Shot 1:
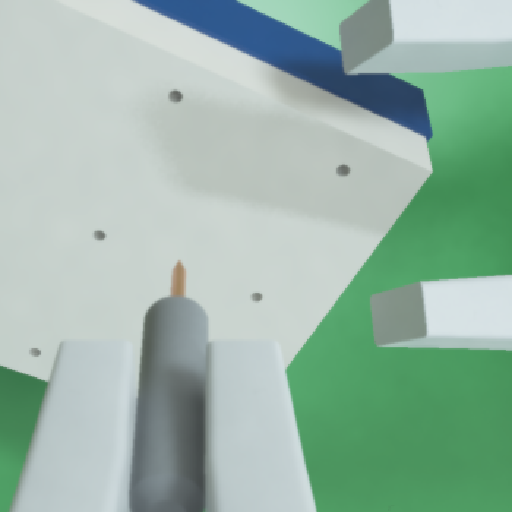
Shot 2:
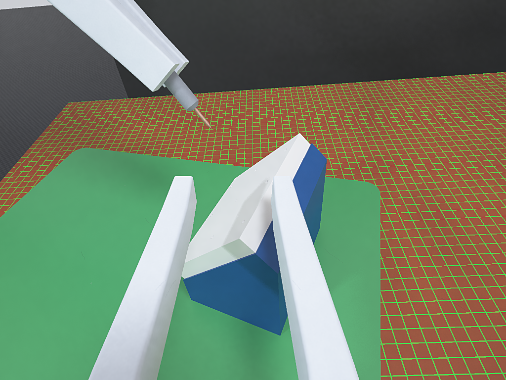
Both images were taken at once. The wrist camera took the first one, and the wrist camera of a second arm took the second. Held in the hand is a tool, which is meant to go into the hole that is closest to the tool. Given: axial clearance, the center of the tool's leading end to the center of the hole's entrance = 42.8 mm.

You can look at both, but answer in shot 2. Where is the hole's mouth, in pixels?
[266, 181]
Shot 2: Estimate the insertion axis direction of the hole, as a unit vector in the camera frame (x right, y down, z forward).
[0.70, 0.67, 0.24]
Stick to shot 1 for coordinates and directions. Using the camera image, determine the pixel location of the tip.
[179, 260]
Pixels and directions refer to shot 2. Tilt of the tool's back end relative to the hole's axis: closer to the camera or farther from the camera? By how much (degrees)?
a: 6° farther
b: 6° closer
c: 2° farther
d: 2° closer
d
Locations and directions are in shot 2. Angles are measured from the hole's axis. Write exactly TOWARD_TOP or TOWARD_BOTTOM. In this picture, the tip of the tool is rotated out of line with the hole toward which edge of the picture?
TOWARD_BOTTOM
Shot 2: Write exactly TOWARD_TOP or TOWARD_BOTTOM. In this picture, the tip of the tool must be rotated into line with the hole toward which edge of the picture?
TOWARD_TOP
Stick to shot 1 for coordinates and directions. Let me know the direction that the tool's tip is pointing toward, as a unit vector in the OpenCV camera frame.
[-0.01, -0.62, 0.79]
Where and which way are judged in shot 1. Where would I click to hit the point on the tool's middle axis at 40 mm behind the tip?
[169, 446]
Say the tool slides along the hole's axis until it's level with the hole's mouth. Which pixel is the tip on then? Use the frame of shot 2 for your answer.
[266, 182]
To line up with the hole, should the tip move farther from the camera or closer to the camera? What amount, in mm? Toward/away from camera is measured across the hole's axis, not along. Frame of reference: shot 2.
Farther, 2 mm
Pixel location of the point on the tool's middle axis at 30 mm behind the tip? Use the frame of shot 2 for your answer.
[172, 81]
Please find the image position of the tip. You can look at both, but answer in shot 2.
[211, 128]
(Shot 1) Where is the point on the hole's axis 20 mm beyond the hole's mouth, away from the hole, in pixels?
[172, 167]
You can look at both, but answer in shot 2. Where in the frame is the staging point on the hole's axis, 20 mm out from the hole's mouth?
[241, 157]
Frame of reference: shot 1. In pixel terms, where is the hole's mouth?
[175, 96]
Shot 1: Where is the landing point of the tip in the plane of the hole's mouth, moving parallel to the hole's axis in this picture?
[185, 96]
